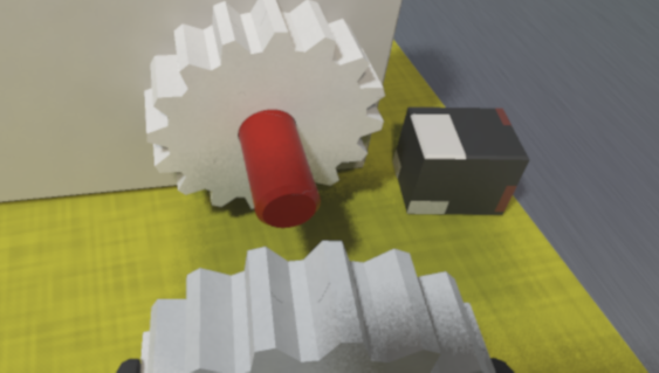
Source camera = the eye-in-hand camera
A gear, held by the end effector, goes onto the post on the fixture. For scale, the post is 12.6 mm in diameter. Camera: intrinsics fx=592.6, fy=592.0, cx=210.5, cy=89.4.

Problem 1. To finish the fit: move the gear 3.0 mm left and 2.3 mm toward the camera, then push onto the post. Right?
Not yet. That move goes the wrong way. Swing the gear's tail end 6° right, pivoting on its leading end. Shift the gear 3.0 mm right and 2.3 mm toward the camera. Then push it straight on.
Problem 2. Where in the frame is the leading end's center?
[304, 338]
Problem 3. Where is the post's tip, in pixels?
[289, 211]
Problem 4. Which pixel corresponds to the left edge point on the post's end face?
[262, 217]
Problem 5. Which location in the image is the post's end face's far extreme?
[293, 227]
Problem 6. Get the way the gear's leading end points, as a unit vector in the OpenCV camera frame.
[-0.01, -0.64, 0.77]
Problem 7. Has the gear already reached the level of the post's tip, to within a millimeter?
no
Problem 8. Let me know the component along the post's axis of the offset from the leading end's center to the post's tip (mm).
23.2 mm
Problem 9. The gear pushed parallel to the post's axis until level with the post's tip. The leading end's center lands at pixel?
[275, 222]
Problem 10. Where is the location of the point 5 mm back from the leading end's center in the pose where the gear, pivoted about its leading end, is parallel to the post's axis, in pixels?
[312, 369]
